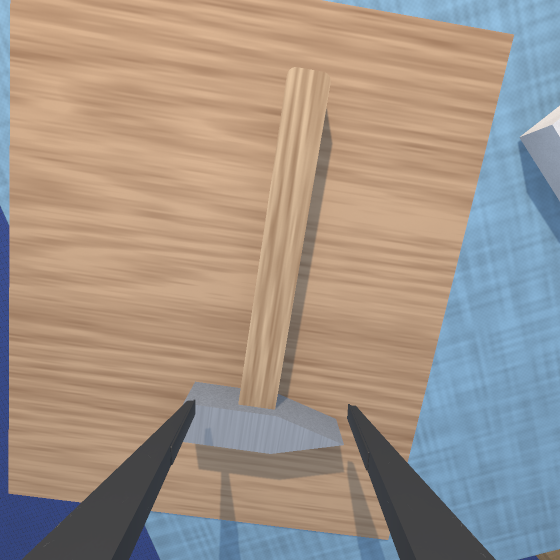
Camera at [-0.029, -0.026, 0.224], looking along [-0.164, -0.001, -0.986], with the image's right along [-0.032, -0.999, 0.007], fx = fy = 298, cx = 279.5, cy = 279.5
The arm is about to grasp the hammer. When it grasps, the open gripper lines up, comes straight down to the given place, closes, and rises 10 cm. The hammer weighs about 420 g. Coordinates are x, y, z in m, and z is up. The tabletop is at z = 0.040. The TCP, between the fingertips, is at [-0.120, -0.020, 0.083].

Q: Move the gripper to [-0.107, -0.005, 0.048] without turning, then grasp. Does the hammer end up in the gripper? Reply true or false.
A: true

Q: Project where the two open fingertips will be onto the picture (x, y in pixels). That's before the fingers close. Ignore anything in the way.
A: [184, 356] and [311, 360]

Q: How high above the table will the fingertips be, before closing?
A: 0.008 m

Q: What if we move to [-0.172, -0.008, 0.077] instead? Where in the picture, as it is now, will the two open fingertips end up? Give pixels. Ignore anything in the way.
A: [183, 484] and [322, 487]

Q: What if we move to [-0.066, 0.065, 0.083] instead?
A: [12, 309] and [175, 315]

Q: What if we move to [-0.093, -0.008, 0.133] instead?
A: [110, 421] and [345, 427]

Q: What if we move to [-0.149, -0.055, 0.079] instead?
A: [264, 449] and [408, 453]
